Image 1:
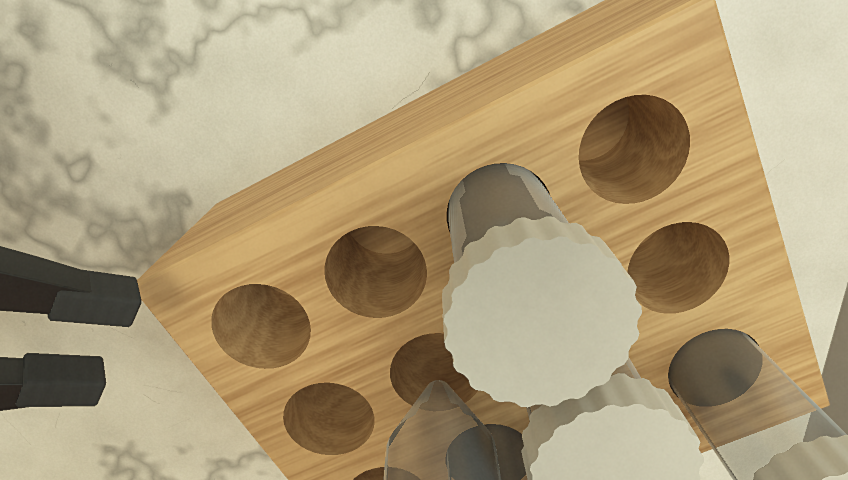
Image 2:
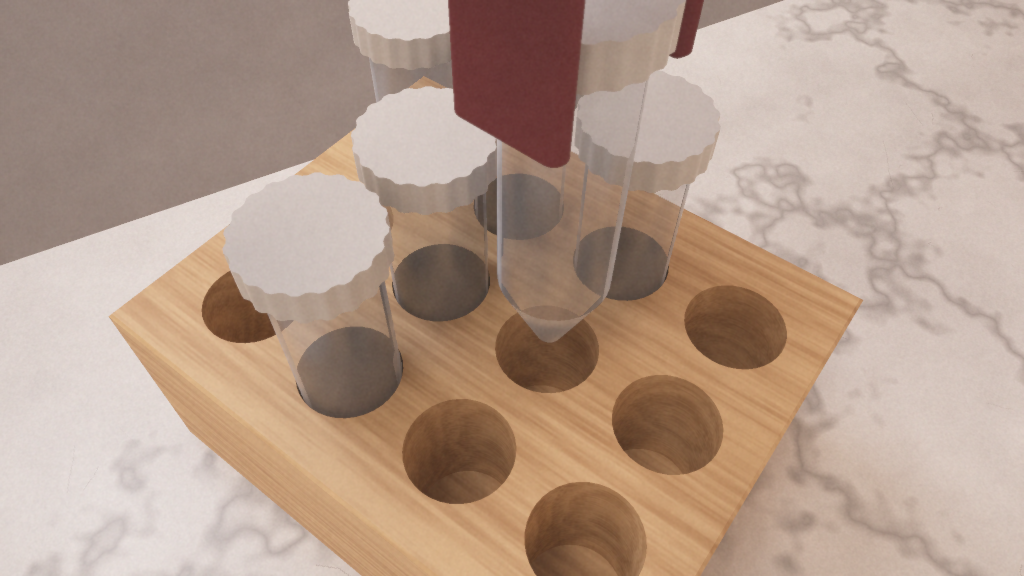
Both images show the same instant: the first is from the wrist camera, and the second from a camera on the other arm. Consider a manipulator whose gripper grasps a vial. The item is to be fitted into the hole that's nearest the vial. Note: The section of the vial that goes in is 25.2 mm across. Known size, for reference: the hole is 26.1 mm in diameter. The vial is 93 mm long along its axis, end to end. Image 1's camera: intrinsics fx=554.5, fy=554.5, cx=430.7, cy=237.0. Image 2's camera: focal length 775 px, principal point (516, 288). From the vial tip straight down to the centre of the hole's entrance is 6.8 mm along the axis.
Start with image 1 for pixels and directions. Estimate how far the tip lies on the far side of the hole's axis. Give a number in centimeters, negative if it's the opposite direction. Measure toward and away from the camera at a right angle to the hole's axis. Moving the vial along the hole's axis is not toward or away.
0.0
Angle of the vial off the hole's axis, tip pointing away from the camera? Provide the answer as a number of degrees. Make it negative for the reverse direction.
0
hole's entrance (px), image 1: (436, 373)
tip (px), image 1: (438, 389)
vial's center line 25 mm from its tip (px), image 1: (441, 461)
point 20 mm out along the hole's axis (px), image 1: (439, 423)
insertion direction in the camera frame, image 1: [-0.02, -0.38, 0.92]
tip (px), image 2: (549, 331)
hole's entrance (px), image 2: (547, 347)
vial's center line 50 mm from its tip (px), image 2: (562, 185)
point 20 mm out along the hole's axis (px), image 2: (550, 300)
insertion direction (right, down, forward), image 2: [-0.01, 0.60, 0.80]
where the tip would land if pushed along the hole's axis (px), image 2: (547, 346)
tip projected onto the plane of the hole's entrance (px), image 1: (437, 374)
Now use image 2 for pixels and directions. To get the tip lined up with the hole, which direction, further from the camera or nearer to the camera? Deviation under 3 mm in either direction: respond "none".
none
